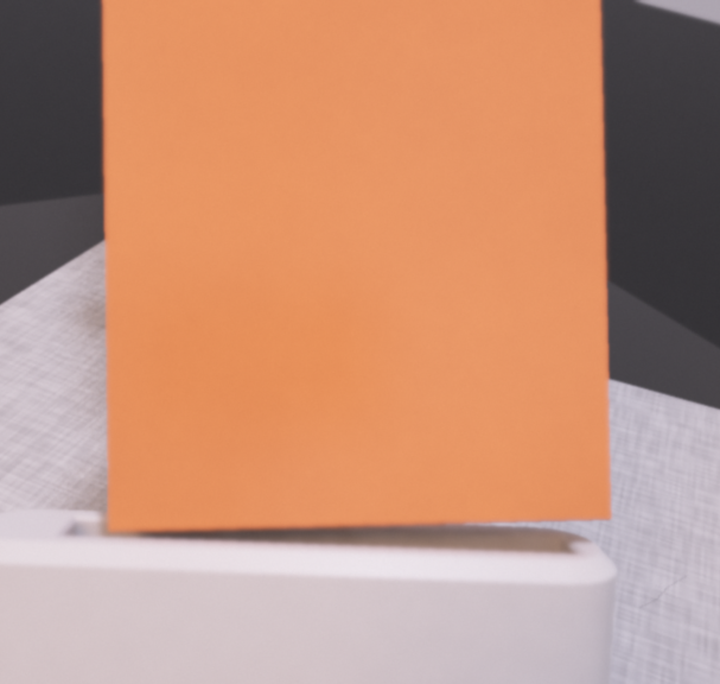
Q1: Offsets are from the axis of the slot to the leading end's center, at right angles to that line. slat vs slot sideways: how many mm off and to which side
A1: 5.1 mm, right
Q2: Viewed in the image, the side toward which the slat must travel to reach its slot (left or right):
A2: Left
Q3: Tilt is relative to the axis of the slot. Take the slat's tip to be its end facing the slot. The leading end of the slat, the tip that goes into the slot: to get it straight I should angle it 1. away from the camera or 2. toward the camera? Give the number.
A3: 1
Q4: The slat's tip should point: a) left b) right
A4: a
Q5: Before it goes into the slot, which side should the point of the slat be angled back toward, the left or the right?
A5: It should be angled back toward the left.
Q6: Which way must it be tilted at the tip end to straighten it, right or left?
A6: left
